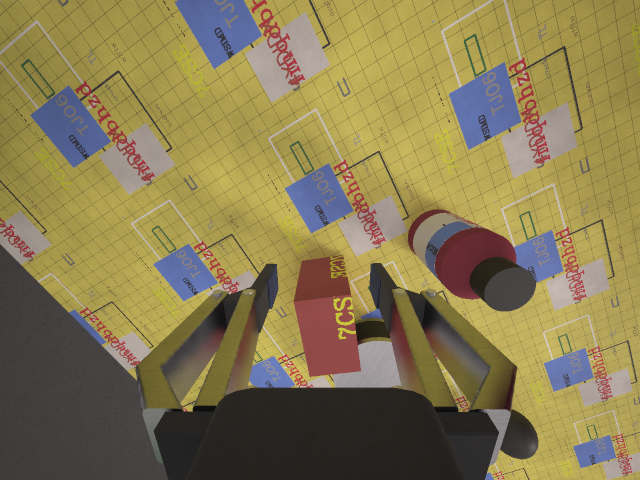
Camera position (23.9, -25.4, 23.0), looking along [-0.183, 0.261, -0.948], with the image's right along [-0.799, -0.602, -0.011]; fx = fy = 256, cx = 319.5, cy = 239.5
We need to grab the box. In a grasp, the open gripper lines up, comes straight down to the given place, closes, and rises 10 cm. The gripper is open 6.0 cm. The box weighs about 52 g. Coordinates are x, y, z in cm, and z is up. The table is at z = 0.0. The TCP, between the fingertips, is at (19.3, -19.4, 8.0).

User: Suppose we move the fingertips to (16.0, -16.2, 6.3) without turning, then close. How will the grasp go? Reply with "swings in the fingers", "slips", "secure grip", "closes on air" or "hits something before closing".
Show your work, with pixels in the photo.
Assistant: Open fingertips: (292, 319) and (370, 319)
Their height above the table: 6.3 cm
Way in: clear.
The fingers overlap it by 1.0 cm from their tips.
Width at the pads: 4.2 cm
Once gripped, the pads press on it about 5° from head-on.
Weight: about 52 g
Center of mass: (328, 309), 0.9 cm horizontally from the middle of where it's gripped
The pads can hold that.
Answer: secure grip
